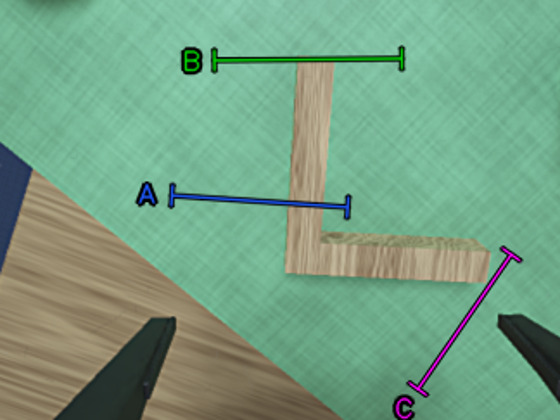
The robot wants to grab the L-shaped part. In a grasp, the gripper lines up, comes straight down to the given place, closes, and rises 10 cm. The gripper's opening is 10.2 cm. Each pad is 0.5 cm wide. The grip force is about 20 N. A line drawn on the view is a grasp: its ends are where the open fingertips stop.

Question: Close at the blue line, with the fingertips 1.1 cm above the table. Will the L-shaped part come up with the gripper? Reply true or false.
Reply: true
